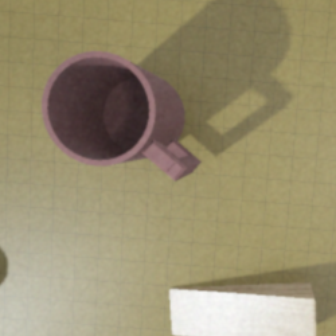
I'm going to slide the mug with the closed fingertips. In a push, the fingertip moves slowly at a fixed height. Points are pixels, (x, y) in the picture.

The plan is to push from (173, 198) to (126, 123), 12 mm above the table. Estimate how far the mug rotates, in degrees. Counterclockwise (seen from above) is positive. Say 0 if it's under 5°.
-31
